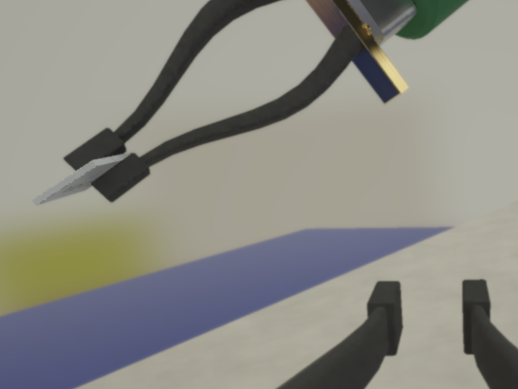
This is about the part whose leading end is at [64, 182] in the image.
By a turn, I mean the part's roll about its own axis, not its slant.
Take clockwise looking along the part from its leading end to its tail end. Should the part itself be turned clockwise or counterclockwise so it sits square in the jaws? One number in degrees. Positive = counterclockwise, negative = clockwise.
6

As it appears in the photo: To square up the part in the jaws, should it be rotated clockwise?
No

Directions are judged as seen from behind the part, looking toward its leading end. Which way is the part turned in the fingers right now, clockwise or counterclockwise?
Counterclockwise

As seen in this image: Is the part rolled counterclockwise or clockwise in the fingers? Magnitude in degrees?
6 deg clockwise
